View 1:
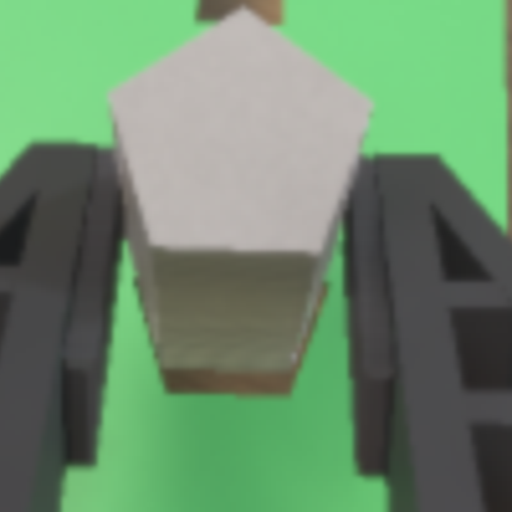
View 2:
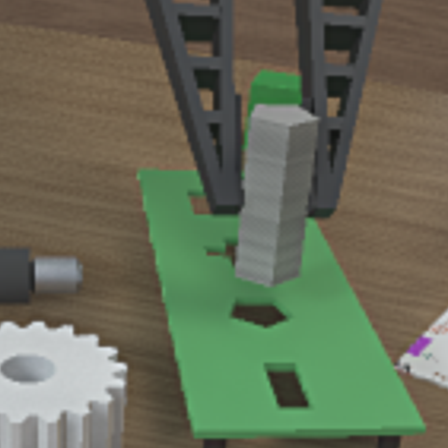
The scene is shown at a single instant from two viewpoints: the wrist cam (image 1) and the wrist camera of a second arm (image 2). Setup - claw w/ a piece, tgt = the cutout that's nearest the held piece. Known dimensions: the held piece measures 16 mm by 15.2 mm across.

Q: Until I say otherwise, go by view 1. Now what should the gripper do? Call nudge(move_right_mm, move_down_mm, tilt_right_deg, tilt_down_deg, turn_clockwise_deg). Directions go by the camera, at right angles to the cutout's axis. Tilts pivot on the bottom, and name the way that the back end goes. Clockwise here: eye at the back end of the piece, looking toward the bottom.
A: nudge(0.1, -0.1, -1, 0, 0)
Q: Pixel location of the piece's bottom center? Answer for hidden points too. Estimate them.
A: (229, 284)
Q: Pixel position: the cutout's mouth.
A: (230, 312)
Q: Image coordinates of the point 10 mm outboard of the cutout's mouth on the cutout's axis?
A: (231, 285)
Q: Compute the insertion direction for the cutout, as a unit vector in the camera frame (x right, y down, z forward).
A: [-0.03, 0.45, 0.89]
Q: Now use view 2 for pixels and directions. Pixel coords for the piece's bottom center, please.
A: (265, 271)
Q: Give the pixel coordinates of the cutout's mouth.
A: (260, 311)
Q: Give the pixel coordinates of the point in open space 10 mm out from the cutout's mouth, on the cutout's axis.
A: (264, 275)
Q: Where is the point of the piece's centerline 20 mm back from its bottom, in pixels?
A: (273, 195)
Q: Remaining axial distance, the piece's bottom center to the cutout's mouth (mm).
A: 10.8 mm
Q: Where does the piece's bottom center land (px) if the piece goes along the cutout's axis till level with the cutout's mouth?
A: (260, 311)
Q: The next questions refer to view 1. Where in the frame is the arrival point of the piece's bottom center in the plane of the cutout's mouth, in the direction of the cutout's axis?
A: (228, 313)
